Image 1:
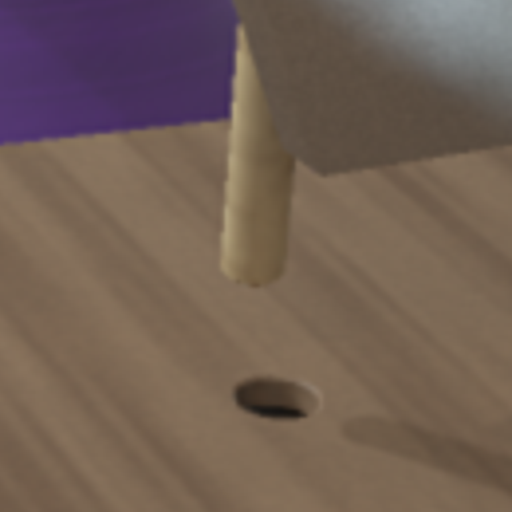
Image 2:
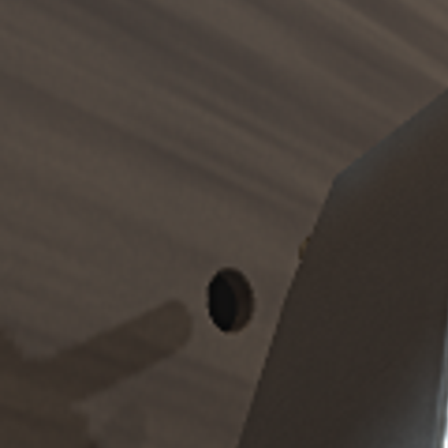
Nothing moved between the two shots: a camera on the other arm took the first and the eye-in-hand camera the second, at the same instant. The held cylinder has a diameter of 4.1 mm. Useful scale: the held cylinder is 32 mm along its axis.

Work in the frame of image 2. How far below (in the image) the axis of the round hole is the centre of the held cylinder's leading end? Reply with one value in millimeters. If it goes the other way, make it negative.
-2.1
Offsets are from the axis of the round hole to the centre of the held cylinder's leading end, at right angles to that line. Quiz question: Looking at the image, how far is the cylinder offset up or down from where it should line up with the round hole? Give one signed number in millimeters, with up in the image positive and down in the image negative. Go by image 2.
+2.1 mm
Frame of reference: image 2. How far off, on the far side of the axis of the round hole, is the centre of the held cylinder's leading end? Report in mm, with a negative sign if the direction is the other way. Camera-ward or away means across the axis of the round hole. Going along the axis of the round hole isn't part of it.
1.5
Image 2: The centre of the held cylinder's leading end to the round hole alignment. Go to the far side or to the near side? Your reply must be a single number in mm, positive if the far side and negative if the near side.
-1.5
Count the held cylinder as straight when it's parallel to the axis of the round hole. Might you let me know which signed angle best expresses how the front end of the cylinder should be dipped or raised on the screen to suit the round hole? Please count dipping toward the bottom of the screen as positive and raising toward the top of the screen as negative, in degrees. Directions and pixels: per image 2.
-9°
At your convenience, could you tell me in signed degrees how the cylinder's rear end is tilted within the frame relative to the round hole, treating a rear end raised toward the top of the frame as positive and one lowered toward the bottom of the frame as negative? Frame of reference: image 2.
+9°
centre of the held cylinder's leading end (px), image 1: [252, 272]
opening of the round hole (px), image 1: [277, 397]
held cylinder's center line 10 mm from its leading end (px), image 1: [263, 142]
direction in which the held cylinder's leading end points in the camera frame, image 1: [-0.10, 0.82, 0.56]
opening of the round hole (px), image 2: [231, 301]
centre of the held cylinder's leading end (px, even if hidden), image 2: [313, 260]
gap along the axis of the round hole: 9.3 mm
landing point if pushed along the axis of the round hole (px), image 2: [238, 276]
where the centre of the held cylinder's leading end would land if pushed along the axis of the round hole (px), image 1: [240, 399]
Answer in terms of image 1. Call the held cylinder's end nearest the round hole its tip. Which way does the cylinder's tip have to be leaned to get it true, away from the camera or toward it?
Toward
